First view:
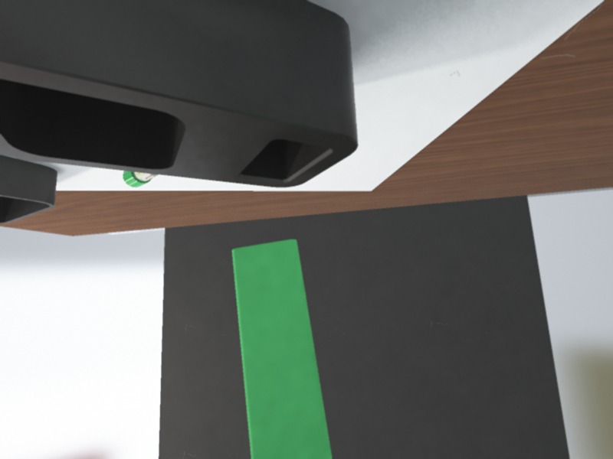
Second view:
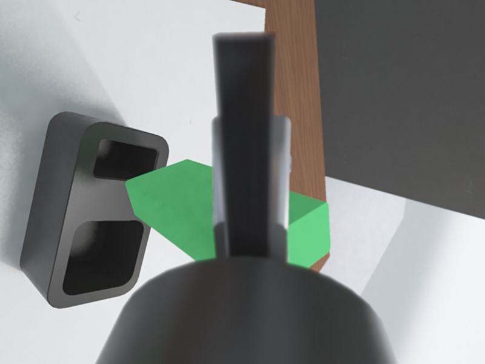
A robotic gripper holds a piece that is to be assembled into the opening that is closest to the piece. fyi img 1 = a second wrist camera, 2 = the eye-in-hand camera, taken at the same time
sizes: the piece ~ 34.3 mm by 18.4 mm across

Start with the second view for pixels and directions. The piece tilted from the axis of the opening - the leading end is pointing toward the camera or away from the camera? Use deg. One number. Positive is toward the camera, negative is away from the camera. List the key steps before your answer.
If it were straight, the piece would be seen about 41° from end-on
It's seen about 29° from end-on
Its tail end leans 41 - 29 = 12° toward the camera, so its leading end points away from the camera
Answer: -12
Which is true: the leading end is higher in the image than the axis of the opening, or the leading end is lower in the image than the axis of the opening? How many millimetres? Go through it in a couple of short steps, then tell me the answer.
Leading end at (163, 186), opening at (128, 162)
Gap along the axis ≈ 33.1 mm
Pushed straight in, it lands at (126, 170)
Its miss has a component of 8.3 px down in the image
Scale that way ≈ 1.82 px/mm
Offset = 8.3 / 1.82 = 4.6 mm
Answer: 4.6 mm lower
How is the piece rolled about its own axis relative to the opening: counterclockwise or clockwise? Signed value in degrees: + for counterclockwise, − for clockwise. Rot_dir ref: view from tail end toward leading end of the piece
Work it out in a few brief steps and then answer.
Across its leading end, its midline runs from (129, 199) to (192, 174)
Matched to the opening, that would run from (129, 181) to (192, 190)
So it's rolled about 29° counterclockwise
Answer: +29
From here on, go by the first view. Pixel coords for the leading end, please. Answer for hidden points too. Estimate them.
(271, 258)
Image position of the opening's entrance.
(281, 164)
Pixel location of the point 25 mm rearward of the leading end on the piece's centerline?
(281, 336)
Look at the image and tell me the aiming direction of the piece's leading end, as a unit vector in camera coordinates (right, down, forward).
[-0.16, -0.93, 0.32]
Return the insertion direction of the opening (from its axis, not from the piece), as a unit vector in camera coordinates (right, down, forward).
[-0.04, -0.99, 0.16]
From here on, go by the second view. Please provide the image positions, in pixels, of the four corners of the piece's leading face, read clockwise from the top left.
(124, 181), (189, 158), (196, 190), (135, 217)
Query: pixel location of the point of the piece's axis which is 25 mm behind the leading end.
(188, 199)
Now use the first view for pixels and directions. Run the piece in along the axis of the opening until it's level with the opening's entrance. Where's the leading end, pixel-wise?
(268, 163)
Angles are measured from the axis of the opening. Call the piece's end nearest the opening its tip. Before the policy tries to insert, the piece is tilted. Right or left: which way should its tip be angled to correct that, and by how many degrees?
Right, 6 degrees
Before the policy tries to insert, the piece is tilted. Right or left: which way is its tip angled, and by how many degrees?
Left, 6 degrees
